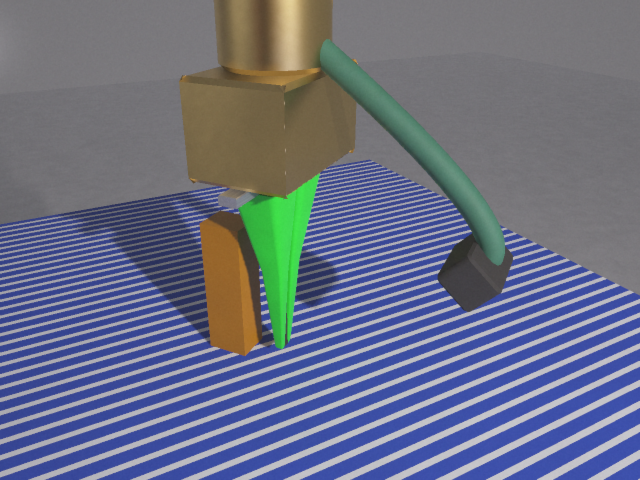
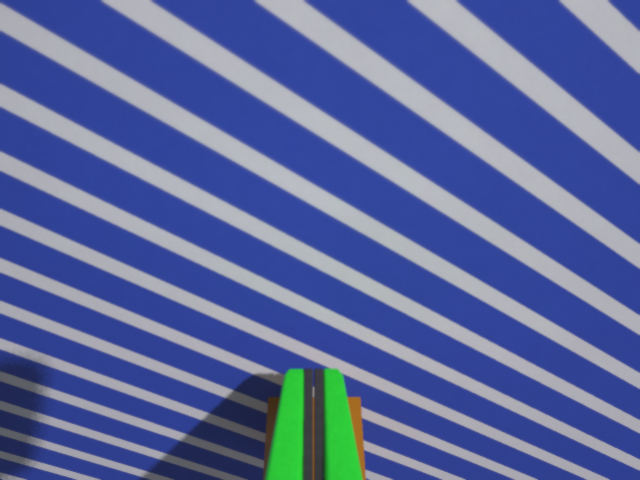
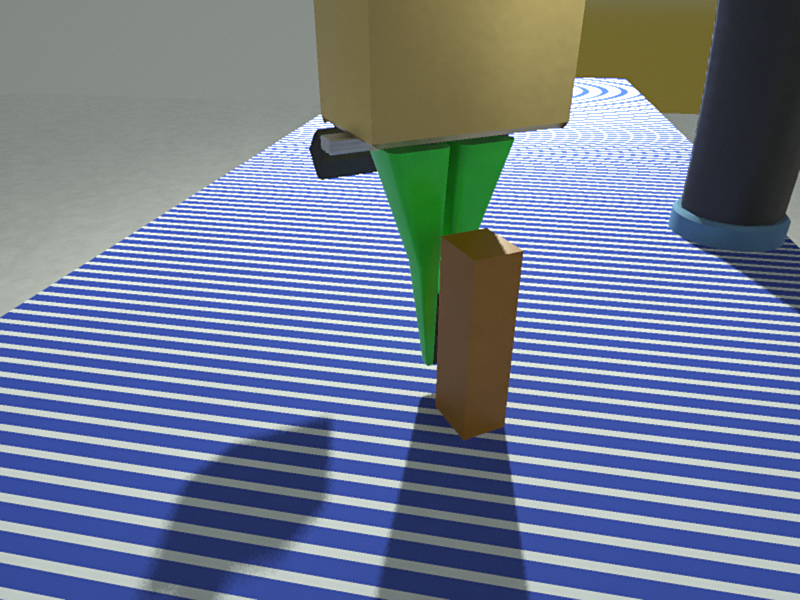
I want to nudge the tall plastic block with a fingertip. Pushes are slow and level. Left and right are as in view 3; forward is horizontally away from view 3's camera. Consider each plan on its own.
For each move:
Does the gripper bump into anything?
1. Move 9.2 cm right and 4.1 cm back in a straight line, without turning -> Yes.
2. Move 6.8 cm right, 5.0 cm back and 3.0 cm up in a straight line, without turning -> Yes.
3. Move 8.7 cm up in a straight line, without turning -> No.
